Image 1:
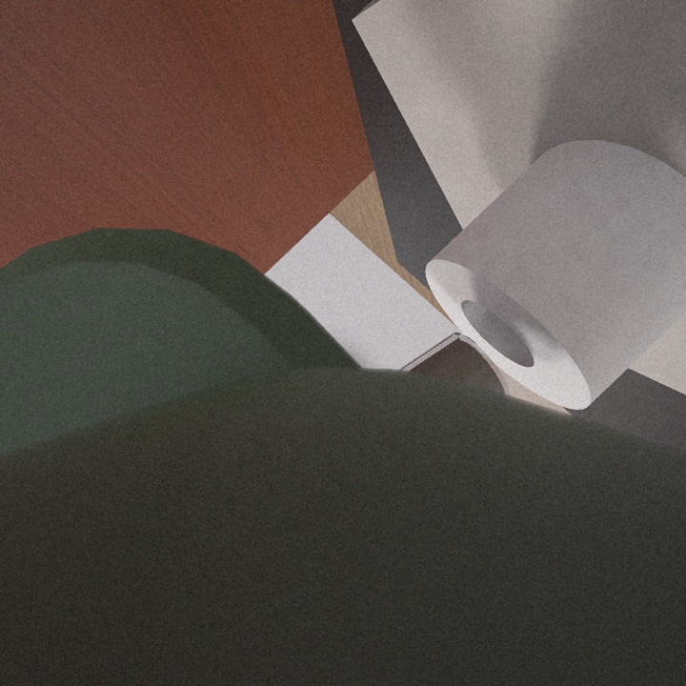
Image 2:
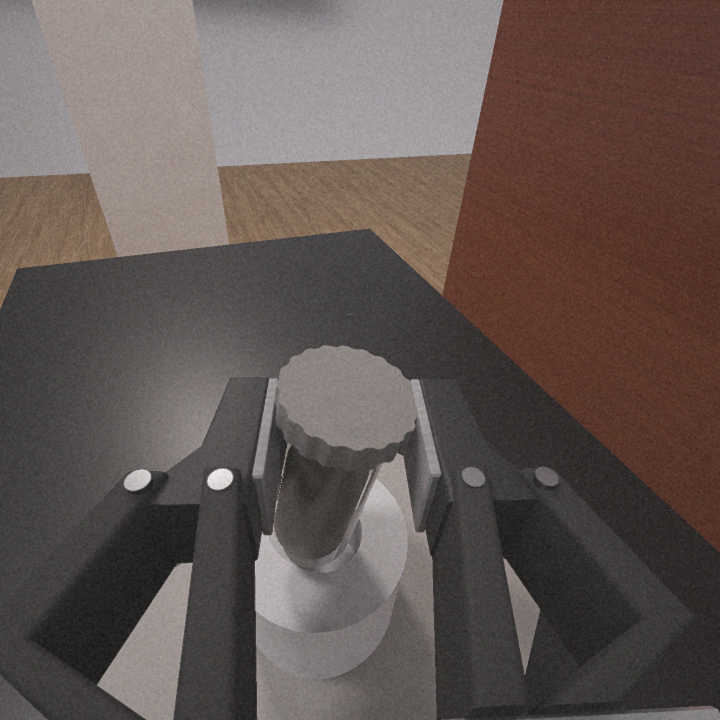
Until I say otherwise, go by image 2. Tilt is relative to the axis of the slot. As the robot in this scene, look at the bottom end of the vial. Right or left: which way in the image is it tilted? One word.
left
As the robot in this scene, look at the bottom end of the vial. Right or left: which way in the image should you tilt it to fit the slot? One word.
right
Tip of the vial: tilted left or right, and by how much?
Left by 10.0°
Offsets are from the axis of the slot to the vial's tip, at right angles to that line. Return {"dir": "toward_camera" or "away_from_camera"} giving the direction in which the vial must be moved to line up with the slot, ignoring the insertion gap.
{"dir": "away_from_camera"}
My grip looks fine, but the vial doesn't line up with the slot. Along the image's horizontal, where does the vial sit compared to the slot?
To the left of it.
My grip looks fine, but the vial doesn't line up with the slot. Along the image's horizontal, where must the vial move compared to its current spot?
To the right of it.
